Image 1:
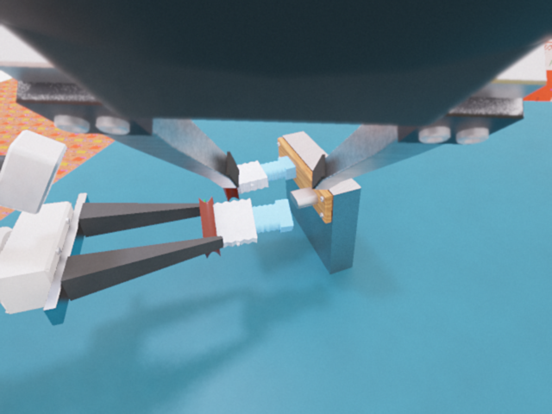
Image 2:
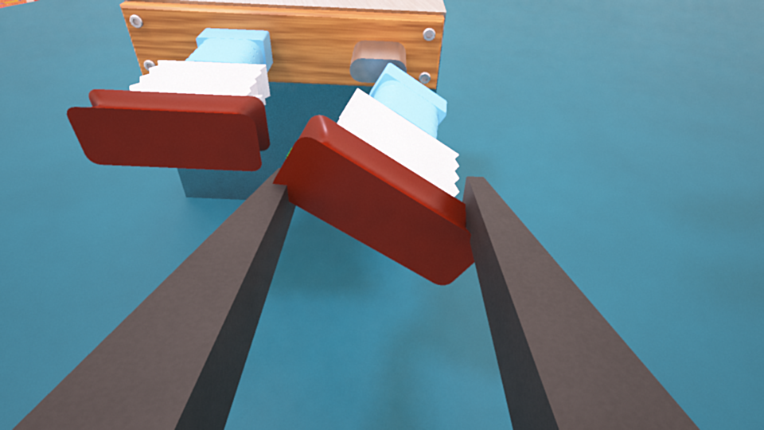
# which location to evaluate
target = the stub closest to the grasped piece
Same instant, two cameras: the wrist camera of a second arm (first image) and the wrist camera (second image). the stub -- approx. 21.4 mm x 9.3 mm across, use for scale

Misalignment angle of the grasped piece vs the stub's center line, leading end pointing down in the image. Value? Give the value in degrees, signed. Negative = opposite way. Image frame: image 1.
7
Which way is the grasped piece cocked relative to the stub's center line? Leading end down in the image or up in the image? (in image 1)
down
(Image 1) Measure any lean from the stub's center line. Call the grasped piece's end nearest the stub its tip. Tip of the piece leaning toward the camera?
Yes
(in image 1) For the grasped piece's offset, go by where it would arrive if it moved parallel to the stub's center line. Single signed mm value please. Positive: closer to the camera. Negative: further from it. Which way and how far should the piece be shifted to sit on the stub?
-6
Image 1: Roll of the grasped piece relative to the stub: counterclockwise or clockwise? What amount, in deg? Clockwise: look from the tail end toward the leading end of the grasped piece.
clockwise, 30°
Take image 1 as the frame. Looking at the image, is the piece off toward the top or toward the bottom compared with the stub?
It's off toward the bottom of the image.
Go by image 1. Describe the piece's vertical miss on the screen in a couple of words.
Too far down
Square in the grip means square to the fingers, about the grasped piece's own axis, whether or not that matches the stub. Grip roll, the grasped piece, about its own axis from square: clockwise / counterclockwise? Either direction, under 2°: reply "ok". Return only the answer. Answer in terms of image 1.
clockwise
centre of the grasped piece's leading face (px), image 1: (289, 214)
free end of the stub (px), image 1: (294, 200)
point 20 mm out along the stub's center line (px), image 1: (273, 205)
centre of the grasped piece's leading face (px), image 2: (408, 96)
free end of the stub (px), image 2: (378, 71)
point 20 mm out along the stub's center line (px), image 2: (376, 94)
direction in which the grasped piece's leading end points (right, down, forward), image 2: [0.14, -0.59, 0.79]
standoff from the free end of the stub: 9 mm
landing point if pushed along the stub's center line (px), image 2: (408, 86)
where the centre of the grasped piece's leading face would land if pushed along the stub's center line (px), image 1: (299, 212)
